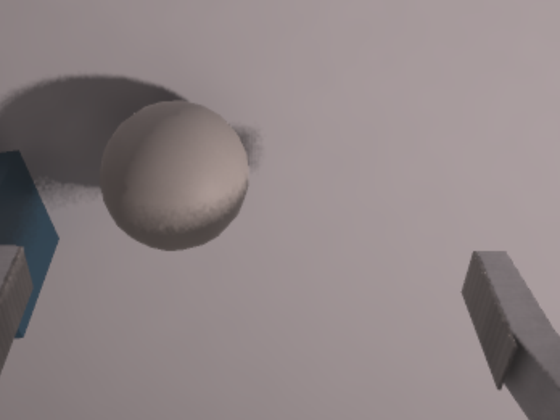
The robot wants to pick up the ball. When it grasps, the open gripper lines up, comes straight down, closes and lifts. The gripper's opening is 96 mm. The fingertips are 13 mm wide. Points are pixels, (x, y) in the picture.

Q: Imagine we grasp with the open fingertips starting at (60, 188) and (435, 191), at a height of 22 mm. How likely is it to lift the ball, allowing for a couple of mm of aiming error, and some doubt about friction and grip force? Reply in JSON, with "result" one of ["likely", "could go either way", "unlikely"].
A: {"result": "likely"}
